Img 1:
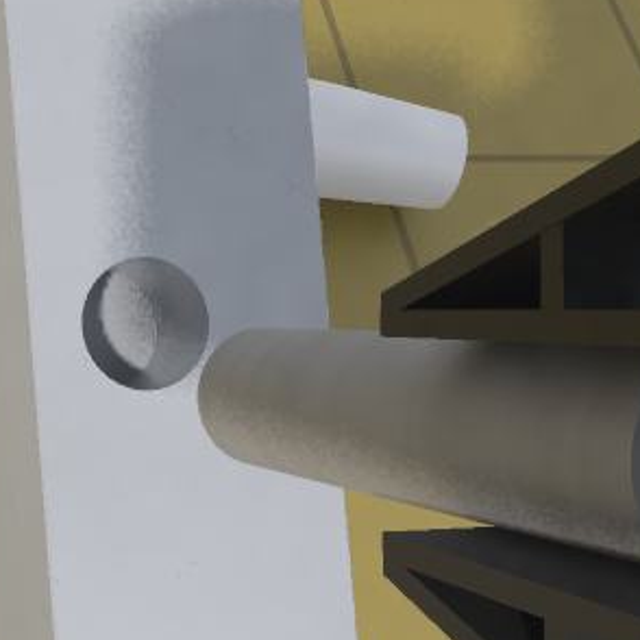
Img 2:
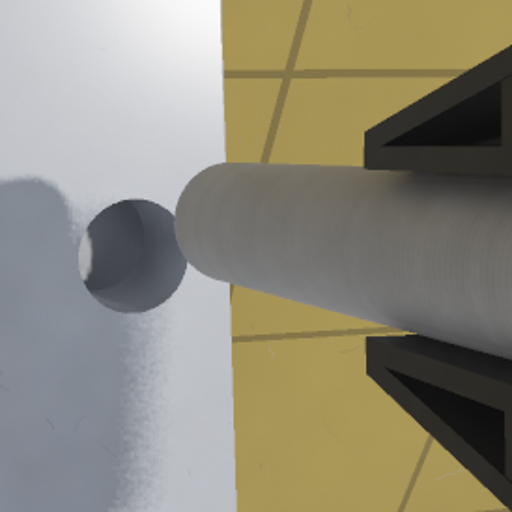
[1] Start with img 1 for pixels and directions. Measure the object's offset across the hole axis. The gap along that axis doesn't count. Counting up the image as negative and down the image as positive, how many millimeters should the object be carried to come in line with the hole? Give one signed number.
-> -8 mm
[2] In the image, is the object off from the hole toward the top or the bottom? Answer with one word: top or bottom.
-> bottom
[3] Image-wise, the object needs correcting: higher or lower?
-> Higher
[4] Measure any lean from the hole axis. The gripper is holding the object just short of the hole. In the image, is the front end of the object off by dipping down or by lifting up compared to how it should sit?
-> up
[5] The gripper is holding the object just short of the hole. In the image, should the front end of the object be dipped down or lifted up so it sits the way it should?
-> down
